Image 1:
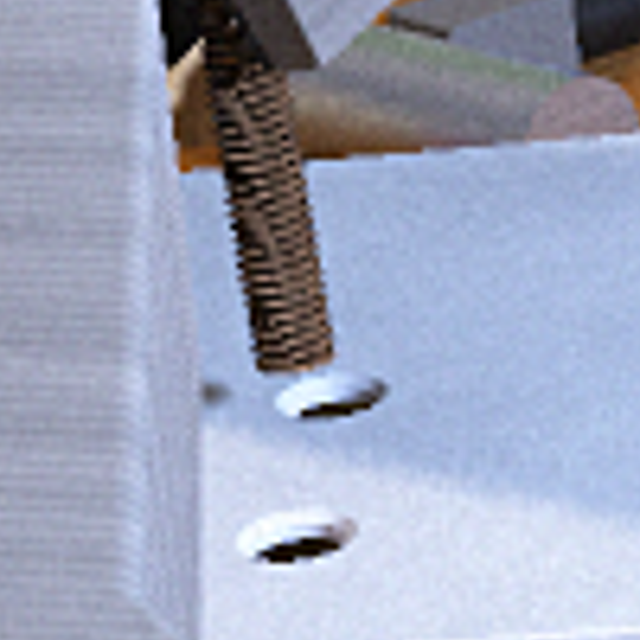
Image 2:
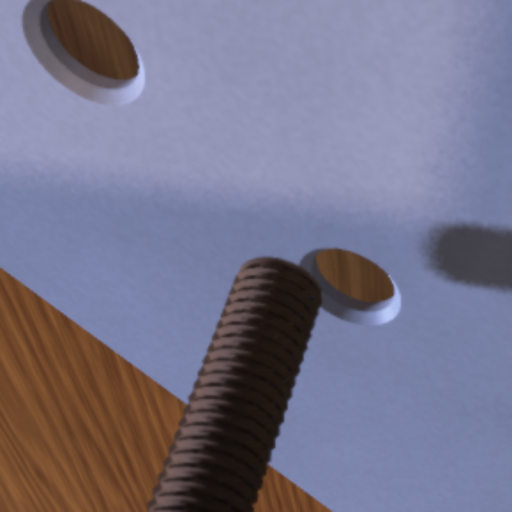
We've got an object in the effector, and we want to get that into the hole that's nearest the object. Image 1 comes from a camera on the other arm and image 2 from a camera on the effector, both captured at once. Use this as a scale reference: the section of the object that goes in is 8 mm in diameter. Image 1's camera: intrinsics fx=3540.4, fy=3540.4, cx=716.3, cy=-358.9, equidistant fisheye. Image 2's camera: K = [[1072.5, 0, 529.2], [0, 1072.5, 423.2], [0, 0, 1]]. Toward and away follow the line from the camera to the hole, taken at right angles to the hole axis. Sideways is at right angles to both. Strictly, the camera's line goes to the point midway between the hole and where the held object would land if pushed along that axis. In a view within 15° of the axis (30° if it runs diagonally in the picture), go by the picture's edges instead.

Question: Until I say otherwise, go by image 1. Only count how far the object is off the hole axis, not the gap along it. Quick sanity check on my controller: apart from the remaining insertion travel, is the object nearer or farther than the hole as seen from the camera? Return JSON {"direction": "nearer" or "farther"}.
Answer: {"direction": "nearer"}

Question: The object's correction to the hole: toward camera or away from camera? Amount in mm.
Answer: Away from camera, 6.5 mm.

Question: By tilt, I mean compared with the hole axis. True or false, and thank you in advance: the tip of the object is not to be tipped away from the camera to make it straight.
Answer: False

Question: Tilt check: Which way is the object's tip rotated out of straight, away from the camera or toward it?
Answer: The tip is rotated 7° toward the camera.

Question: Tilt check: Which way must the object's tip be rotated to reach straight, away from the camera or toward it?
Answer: The tip must be rotated 7° away from the camera.

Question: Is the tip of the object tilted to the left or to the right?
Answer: The tip is tilted to the right.

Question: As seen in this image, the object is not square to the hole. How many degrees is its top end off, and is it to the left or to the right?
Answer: 2 degrees, to the left

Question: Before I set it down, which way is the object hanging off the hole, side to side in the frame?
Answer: Left

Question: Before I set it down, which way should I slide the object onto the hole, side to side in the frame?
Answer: Right

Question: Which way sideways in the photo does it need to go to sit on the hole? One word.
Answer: right
